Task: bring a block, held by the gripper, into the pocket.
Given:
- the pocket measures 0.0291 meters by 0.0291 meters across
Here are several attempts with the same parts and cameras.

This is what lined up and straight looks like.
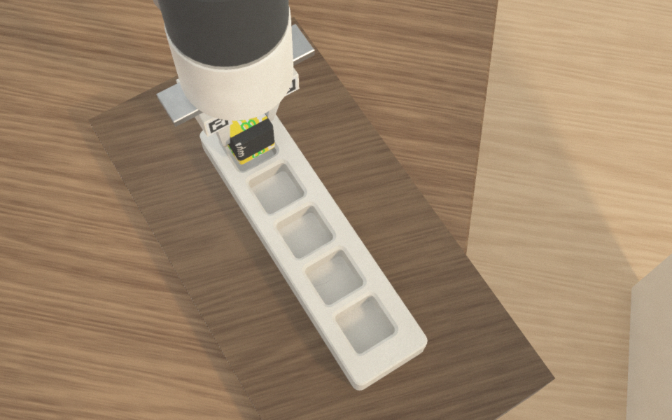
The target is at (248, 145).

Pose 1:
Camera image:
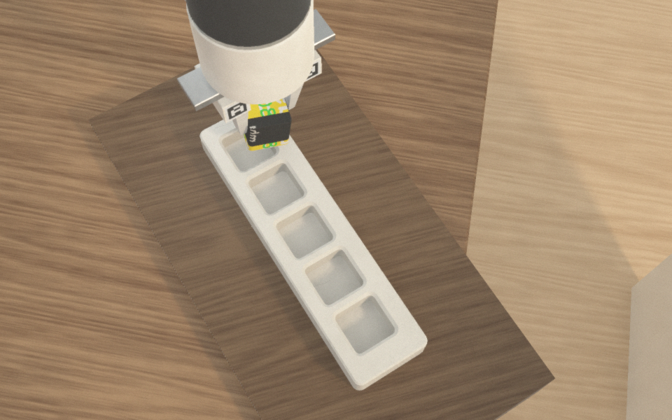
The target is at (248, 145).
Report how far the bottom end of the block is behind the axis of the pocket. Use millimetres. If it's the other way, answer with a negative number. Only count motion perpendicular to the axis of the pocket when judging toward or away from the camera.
2.7
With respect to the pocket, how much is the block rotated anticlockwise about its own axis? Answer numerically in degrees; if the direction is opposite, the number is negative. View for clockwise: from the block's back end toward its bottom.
-15.3
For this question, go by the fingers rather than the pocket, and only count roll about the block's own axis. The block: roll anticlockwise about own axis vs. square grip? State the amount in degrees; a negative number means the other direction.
-15.2
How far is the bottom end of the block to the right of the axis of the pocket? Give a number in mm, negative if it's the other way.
11.3
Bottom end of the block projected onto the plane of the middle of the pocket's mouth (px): (264, 139)

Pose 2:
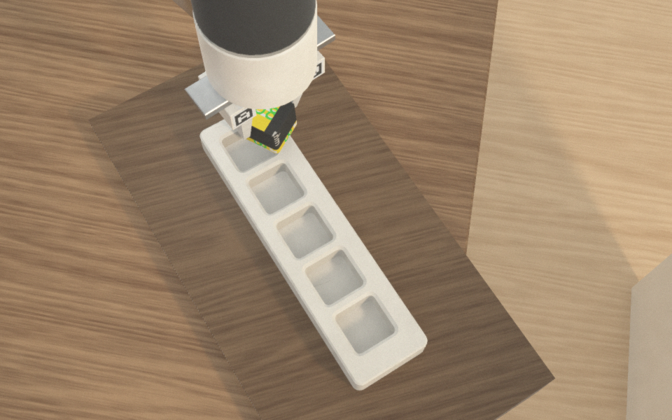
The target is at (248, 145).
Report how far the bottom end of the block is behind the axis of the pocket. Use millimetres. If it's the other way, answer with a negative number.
7.8
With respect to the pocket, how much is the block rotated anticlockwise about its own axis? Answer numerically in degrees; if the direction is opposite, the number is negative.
29.7
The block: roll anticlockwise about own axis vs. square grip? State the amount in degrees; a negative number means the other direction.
24.9
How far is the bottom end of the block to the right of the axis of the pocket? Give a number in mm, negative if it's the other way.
16.0
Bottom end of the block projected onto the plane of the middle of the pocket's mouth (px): (270, 132)

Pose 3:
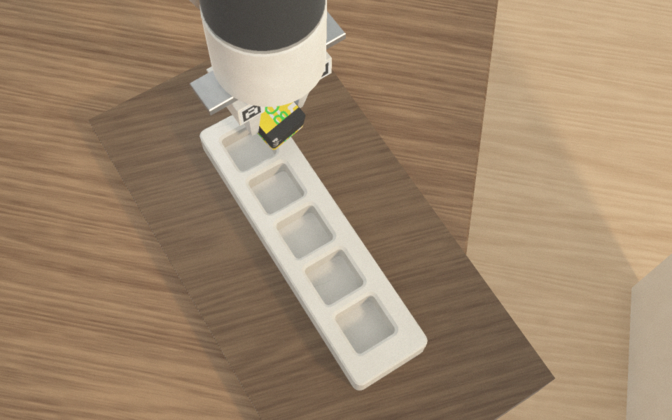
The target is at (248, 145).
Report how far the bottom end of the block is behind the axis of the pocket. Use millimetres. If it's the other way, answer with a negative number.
7.2
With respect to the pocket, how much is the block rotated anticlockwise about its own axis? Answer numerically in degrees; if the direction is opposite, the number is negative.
10.1
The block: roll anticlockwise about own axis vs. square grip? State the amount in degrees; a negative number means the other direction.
8.2
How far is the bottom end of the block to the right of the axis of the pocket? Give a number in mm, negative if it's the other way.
19.7
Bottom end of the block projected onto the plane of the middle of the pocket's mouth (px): (276, 132)

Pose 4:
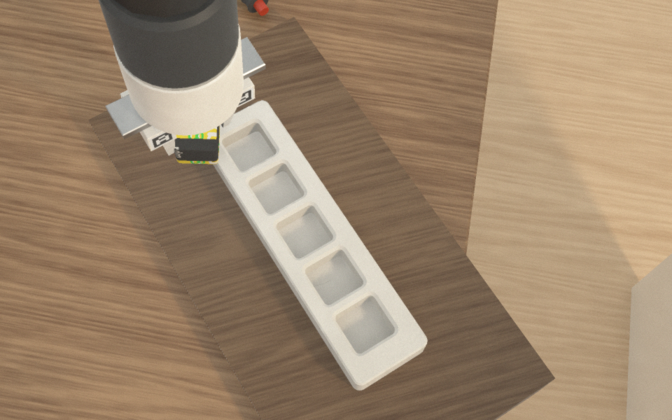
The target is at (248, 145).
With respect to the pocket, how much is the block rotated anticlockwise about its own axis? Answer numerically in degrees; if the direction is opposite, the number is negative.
-31.6
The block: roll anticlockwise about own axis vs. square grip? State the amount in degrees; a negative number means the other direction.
-31.5
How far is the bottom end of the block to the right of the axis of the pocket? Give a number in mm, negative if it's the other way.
-33.1
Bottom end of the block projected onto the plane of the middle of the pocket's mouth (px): (199, 146)

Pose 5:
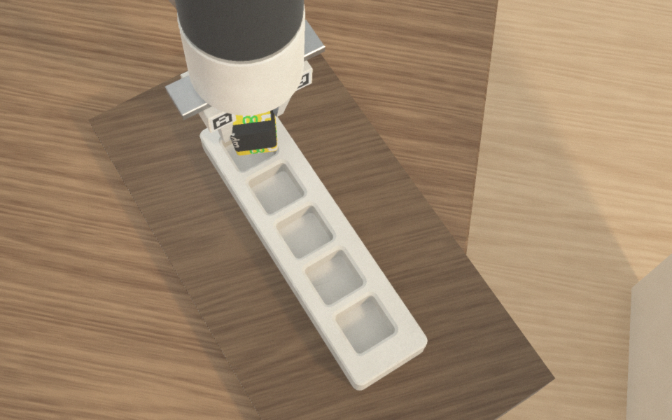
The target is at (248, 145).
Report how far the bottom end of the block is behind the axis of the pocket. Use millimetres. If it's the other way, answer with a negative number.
0.5
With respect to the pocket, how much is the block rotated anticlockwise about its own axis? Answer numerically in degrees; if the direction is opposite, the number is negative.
-26.2
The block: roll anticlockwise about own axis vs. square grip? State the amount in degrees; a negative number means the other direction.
-25.6
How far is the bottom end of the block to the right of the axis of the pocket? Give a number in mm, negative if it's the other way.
5.9
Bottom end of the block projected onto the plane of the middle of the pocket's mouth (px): (257, 143)

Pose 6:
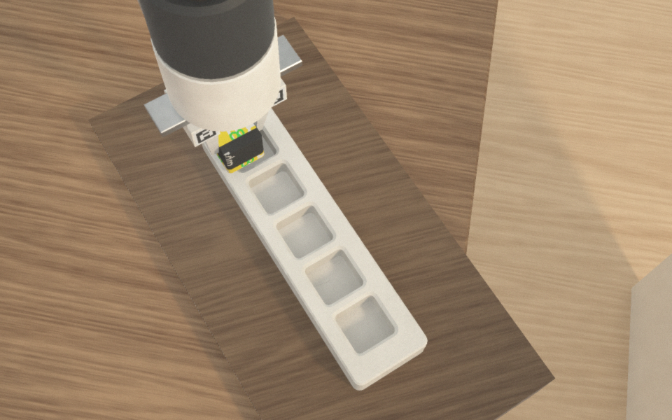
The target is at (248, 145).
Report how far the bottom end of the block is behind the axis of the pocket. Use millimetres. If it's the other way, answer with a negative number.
-2.8
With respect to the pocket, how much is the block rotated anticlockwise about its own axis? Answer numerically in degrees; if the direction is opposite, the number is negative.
-0.2
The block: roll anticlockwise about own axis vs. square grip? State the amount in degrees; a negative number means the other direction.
0.0
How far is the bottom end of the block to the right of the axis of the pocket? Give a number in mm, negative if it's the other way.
-8.2
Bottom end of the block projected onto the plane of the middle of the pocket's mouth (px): (237, 151)

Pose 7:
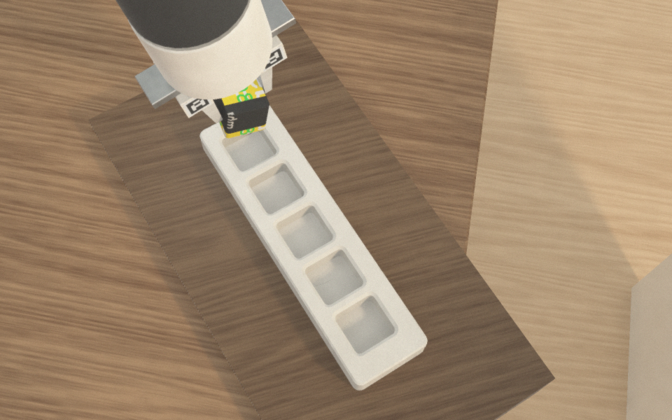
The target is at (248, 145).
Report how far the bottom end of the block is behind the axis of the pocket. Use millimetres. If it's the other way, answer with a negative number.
7.3
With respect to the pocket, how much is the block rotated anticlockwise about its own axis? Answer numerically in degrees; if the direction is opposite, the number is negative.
-10.1
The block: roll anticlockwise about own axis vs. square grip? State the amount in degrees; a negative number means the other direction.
-10.3
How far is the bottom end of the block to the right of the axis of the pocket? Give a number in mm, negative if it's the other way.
-3.2
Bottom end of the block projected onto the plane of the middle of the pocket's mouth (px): (242, 136)
